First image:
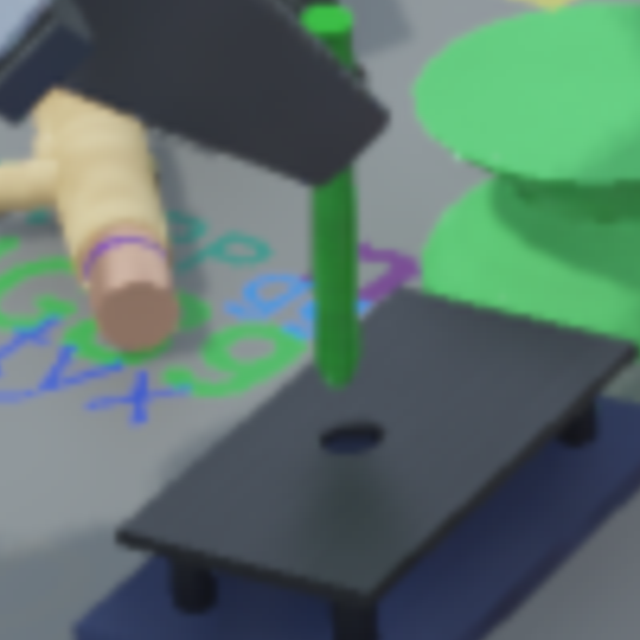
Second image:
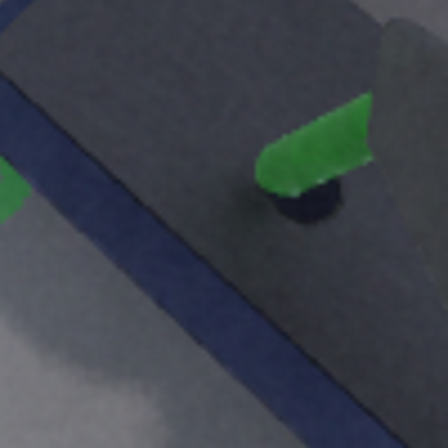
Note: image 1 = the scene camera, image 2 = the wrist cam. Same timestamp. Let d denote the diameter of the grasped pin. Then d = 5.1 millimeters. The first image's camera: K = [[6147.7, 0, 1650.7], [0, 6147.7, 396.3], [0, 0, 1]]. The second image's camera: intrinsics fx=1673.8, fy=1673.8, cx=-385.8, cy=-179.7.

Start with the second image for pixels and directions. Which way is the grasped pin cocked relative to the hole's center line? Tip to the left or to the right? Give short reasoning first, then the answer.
Tip at [270, 175]
20 mm back along its center line: [358, 132]
If it were straight, that would be at [319, 132]
The difference has a component of 39.7 px to the right
At about 11.93 px/mm, that's 39.7 / 11.93 = 3.3 mm
Its back end leans asin(3.3 / 20) = 9° that way, so its tip points to the left
Answer: left
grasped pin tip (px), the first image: [337, 377]
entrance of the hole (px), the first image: [349, 436]
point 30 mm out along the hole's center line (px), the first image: [331, 199]
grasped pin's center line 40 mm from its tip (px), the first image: [330, 89]
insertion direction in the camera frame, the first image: [-0.04, 0.86, 0.50]
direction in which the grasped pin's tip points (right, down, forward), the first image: [-0.11, 0.77, 0.63]
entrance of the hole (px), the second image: [306, 186]
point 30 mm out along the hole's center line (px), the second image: [389, 121]
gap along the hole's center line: 5.1 mm
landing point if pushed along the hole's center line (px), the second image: [260, 184]
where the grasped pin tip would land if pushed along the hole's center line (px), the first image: [340, 417]
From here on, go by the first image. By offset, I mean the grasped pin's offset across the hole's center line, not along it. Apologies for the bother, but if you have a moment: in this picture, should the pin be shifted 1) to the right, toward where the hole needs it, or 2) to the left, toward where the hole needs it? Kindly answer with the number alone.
1
